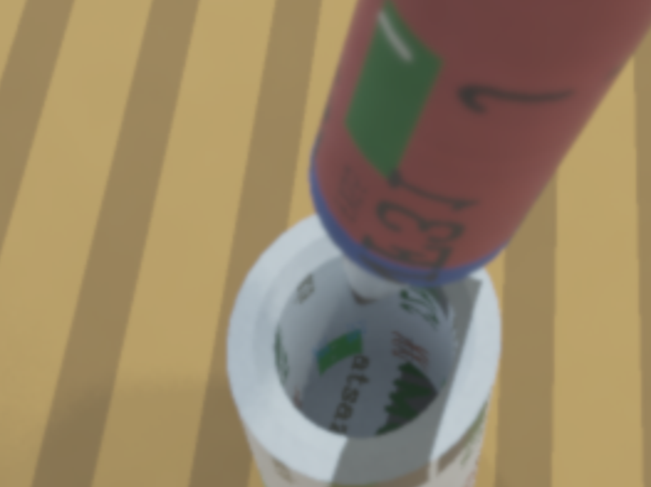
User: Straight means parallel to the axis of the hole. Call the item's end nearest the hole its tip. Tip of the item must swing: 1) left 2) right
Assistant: 2

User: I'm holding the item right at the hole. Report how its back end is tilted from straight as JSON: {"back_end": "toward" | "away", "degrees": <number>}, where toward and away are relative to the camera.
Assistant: {"back_end": "toward", "degrees": 2}

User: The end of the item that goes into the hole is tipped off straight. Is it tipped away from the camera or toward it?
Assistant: away

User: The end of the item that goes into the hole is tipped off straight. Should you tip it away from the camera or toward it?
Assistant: toward
